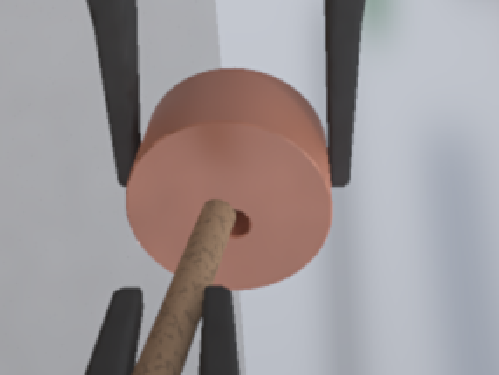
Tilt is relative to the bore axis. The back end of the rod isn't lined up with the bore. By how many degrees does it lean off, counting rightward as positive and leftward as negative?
-10°

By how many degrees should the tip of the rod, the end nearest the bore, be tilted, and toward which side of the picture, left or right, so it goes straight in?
10° to the left

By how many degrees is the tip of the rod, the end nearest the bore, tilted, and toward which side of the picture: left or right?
10° to the right

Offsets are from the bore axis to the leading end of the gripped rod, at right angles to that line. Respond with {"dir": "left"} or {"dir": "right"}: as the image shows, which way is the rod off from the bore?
{"dir": "left"}

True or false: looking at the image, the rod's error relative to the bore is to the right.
False

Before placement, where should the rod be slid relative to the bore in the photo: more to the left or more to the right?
It should be slid more to the right.

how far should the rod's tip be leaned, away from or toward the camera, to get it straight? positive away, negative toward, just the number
+2°

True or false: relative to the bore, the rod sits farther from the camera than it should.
False

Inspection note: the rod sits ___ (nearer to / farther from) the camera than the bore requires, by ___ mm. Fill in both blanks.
Nearer to, 10.6 mm

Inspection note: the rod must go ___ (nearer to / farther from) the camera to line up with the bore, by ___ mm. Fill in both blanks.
Farther from, 10.6 mm
